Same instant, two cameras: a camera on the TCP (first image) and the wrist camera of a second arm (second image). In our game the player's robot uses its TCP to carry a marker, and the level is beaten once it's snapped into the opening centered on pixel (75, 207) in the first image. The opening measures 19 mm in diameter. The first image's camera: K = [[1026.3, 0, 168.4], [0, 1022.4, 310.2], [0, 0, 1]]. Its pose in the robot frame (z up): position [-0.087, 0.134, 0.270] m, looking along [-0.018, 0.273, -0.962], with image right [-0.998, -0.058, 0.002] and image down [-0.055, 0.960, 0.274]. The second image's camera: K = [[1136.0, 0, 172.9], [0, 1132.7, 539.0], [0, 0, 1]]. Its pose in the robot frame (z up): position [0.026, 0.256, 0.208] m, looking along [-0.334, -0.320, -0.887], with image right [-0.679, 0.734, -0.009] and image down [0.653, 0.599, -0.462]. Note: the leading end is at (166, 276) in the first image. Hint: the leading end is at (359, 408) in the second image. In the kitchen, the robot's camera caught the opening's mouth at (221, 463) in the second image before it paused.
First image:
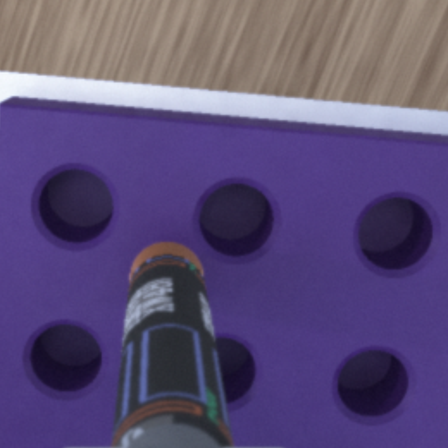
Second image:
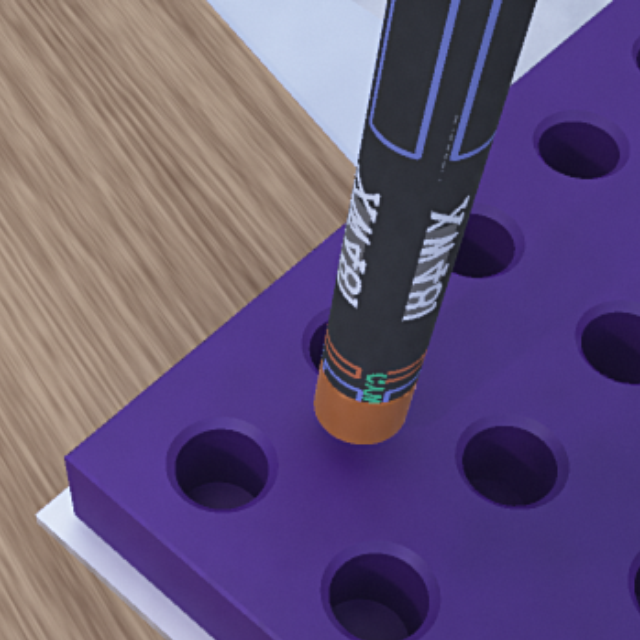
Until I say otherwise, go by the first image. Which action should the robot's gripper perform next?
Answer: Move the marker 23.1 mm left and 16.0 mm up in the image. Then guide it straight in.
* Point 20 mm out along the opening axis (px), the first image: (68, 222)
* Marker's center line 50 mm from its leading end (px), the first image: (168, 335)
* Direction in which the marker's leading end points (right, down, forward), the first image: [-0.01, -0.27, 0.96]
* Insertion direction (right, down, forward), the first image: [0.00, -0.27, 0.96]
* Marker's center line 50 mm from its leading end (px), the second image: (404, 228)
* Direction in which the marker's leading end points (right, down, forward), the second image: [0.00, 0.47, 0.88]
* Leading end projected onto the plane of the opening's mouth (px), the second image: (354, 431)
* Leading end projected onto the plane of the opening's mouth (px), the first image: (166, 268)
